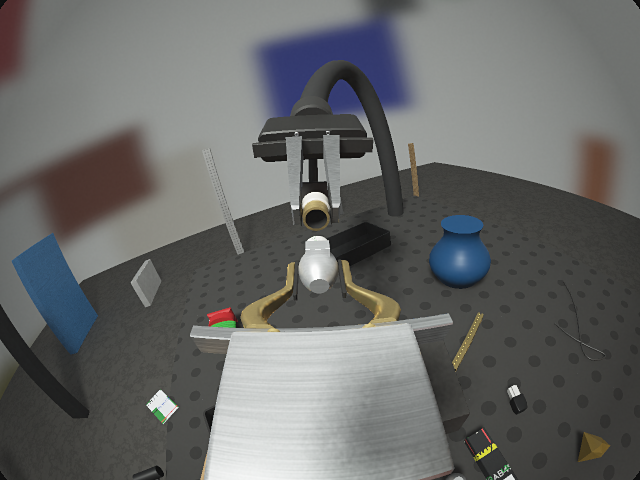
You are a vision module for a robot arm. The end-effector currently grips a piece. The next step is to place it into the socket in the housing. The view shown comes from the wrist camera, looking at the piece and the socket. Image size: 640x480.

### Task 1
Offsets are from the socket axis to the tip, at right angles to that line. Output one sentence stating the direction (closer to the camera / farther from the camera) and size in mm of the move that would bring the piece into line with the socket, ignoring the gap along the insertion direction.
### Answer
Move it 5.8 mm closer to the camera.
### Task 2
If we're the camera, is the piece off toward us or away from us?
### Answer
away from us
